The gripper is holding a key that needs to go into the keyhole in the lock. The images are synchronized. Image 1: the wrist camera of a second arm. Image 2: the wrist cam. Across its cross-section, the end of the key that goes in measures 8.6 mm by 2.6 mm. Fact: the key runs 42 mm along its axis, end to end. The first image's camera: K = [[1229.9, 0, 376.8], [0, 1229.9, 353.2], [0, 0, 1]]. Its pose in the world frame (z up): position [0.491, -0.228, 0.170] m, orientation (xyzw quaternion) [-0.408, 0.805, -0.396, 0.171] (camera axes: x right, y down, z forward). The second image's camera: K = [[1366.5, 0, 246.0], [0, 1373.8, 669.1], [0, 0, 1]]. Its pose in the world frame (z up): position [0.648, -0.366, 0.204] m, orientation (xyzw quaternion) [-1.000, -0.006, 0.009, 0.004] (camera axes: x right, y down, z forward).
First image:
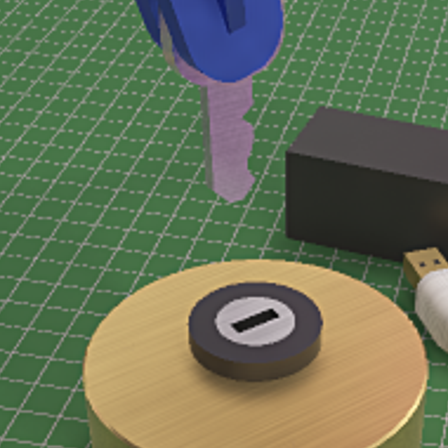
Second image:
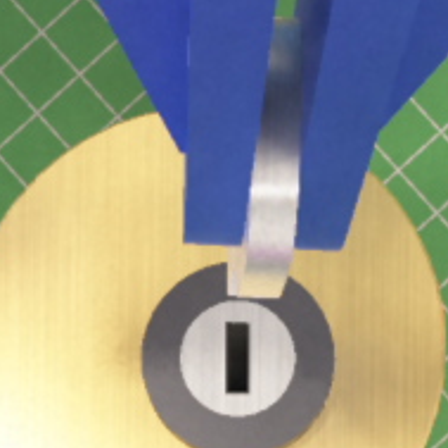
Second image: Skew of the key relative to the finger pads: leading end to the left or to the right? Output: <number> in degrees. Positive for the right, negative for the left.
0
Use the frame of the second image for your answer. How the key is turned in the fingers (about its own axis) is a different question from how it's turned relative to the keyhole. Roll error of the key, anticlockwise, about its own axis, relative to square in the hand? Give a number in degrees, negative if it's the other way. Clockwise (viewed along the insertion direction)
0
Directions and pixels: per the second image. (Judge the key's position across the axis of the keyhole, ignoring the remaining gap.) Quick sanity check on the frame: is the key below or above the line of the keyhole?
Above
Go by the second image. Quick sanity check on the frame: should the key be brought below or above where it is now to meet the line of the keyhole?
Below
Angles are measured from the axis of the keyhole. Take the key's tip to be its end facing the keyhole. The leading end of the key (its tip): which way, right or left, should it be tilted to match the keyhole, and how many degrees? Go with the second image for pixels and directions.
Right, 5°
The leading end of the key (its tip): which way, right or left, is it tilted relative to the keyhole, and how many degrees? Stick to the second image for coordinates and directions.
Left, 5°
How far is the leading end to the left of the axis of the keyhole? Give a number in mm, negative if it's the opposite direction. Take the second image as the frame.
-0.9
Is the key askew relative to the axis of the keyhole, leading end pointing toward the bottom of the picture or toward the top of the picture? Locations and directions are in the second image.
up
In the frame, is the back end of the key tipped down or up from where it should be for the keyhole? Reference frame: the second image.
down
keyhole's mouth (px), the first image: (255, 320)
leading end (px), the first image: (232, 198)
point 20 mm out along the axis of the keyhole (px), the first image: (254, 229)
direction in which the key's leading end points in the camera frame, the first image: [-0.02, 0.83, 0.55]
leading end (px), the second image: (239, 265)
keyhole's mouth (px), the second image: (237, 358)
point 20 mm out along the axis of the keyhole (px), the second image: (233, 316)
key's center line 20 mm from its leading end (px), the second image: (254, 206)
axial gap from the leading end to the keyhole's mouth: 27.3 mm
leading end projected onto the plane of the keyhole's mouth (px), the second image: (244, 329)
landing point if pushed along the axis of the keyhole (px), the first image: (236, 325)
